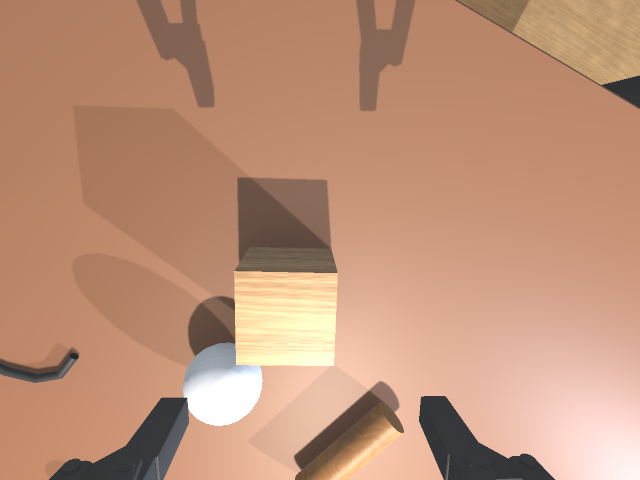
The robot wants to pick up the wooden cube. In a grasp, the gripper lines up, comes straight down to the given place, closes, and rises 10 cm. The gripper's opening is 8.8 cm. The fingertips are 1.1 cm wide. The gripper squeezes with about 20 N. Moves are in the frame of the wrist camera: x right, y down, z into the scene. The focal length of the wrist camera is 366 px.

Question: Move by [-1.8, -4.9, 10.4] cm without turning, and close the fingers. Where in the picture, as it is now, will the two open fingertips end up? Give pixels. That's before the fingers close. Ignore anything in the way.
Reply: [218, 263] and [351, 264]

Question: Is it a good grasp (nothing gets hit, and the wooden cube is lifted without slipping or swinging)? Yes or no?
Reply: Yes

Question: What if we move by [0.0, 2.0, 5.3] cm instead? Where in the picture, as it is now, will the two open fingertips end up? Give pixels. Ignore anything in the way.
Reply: [225, 400] and [392, 399]

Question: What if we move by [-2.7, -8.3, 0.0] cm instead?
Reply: [116, 189] and [349, 192]
